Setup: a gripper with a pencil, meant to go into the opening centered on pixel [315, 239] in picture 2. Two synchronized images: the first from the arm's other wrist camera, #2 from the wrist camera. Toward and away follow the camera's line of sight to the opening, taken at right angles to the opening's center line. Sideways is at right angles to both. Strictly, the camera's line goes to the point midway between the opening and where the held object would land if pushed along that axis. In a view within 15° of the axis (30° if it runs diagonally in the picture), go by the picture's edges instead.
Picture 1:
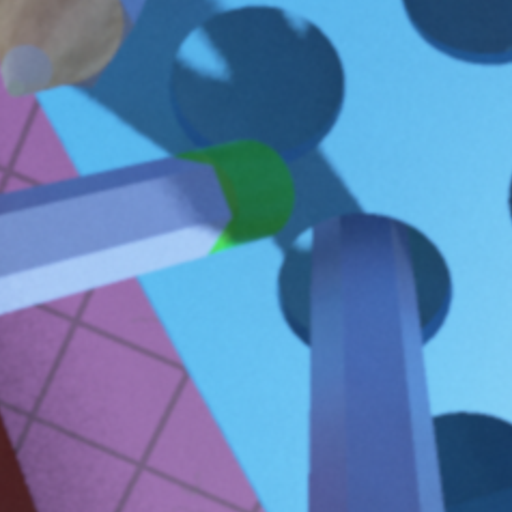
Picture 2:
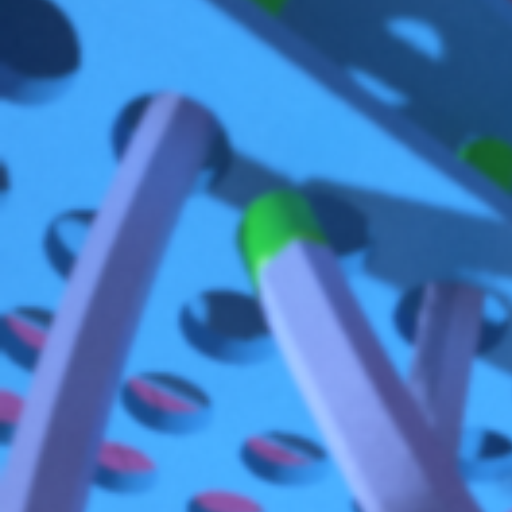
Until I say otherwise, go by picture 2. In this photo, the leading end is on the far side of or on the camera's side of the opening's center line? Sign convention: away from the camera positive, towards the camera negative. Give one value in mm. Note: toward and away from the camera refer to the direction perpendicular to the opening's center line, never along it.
-6.2

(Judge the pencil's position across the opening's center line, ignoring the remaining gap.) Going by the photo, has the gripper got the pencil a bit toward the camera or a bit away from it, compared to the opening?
A bit toward the camera, 6.2 mm.

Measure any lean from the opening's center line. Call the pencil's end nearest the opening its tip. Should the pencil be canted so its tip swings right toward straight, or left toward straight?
Right

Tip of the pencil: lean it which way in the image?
Right

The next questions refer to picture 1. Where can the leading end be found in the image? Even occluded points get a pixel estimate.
(256, 188)

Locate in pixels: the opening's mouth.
(256, 88)

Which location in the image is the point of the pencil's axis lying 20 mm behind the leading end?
(123, 221)

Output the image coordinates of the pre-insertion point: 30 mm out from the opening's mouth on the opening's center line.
(243, 186)

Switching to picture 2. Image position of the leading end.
(270, 223)

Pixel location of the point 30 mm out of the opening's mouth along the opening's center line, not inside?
(258, 447)

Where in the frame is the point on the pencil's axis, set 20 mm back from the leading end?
(319, 325)

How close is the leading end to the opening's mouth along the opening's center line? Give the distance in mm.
4.9 mm

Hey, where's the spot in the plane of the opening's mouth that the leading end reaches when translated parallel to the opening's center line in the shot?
(282, 192)

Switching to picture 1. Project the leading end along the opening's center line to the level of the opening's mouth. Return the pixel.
(258, 172)
